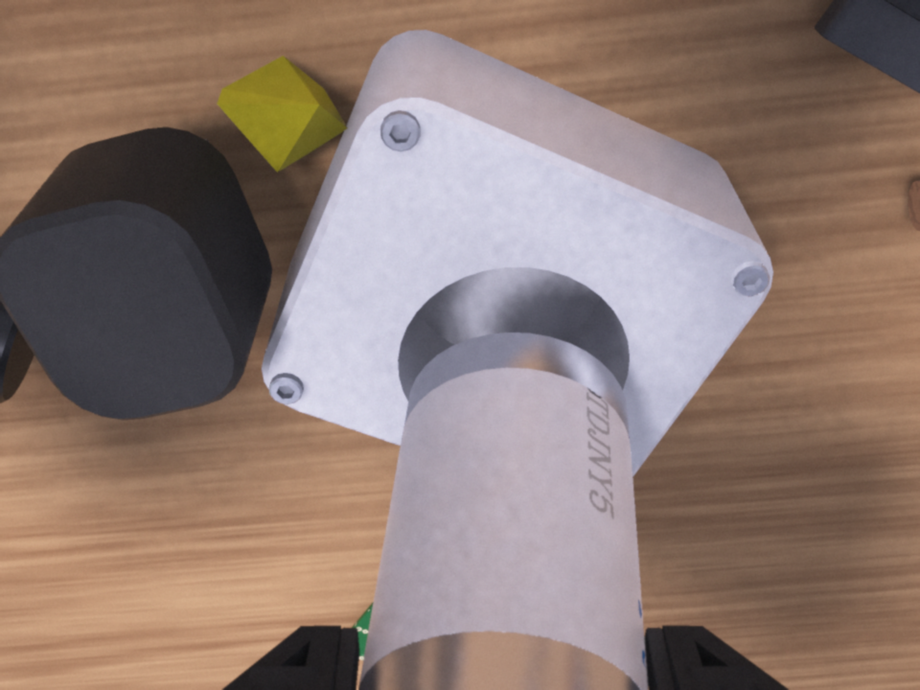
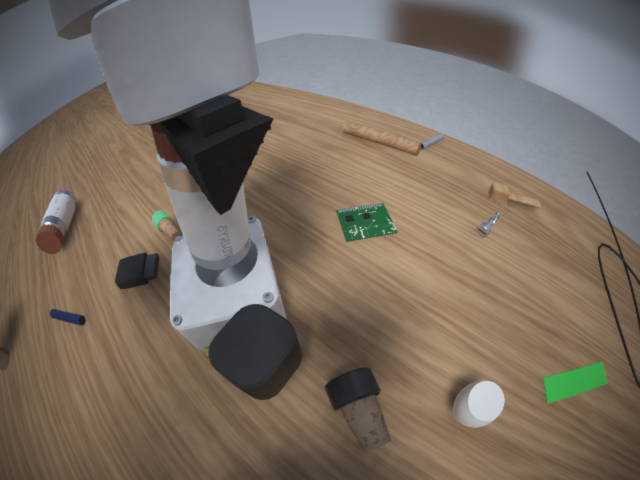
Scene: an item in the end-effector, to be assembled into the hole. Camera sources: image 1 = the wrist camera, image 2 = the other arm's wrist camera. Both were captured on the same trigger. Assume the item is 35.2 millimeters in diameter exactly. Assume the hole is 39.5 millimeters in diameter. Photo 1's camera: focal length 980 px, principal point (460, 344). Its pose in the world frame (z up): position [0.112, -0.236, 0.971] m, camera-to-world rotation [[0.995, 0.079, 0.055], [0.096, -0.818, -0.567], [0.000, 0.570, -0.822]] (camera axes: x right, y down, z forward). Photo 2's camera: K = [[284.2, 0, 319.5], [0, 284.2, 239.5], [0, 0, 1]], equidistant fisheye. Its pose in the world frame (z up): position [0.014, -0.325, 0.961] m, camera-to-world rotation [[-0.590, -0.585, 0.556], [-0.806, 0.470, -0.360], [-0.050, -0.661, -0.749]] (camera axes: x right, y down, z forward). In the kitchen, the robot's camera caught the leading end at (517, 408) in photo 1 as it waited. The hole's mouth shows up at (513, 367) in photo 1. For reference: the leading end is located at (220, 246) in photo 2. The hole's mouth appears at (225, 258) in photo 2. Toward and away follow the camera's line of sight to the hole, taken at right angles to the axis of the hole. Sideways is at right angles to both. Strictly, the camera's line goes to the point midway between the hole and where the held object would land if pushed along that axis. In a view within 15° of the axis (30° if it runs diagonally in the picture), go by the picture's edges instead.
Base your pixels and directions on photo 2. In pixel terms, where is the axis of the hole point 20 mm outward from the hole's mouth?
(214, 235)
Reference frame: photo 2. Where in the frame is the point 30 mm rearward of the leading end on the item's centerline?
(210, 206)
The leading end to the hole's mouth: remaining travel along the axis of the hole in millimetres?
10.6 mm
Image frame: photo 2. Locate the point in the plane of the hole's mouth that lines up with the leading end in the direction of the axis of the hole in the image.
(226, 258)
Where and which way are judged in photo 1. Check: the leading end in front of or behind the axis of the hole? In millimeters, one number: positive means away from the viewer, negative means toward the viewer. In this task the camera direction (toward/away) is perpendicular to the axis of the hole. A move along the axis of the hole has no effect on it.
0.5
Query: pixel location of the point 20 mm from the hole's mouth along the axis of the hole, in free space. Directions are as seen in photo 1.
(519, 443)
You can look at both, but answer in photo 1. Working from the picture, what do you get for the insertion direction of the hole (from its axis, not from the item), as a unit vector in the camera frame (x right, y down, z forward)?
[0.00, -0.57, 0.82]
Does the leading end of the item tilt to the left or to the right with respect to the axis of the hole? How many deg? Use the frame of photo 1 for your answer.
right, 5 deg
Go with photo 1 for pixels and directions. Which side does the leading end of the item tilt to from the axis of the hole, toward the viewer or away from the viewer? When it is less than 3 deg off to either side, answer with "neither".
toward
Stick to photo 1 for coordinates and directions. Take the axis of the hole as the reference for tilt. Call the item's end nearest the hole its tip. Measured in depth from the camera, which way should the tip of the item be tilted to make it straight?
Away from the camera
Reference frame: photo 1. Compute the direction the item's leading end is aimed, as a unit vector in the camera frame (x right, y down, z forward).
[0.08, -0.65, 0.76]
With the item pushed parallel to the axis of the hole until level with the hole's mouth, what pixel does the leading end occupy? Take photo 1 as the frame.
(514, 369)
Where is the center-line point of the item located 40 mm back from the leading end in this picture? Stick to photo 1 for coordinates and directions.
(506, 620)
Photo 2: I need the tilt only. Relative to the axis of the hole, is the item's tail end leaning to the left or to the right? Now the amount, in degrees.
right, 6 deg
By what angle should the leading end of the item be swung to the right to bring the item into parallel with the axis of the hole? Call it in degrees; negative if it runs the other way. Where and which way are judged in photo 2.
6
